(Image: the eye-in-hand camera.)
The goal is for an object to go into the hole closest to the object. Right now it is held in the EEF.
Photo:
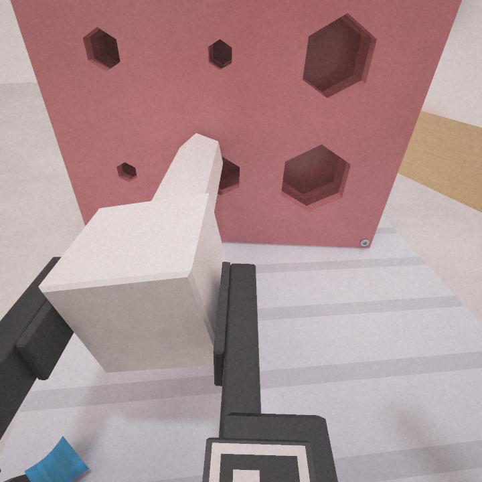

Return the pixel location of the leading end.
(201, 155)
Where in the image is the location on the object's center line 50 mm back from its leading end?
(187, 197)
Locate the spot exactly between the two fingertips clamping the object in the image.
(157, 275)
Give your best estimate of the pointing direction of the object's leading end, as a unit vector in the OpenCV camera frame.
[0.02, -0.60, 0.80]
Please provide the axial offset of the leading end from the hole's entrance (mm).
3 mm
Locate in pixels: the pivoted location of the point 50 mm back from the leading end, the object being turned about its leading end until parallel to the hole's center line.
(187, 197)
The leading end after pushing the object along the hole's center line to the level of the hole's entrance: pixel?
(202, 153)
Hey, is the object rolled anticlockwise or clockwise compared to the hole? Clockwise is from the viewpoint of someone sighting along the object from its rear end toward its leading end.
anticlockwise
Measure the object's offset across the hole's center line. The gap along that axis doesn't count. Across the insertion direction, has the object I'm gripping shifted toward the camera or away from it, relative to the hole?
It has shifted toward the camera.
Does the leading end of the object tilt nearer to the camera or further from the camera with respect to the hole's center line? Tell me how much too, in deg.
0 deg
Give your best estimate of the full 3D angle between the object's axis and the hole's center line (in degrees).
0 deg
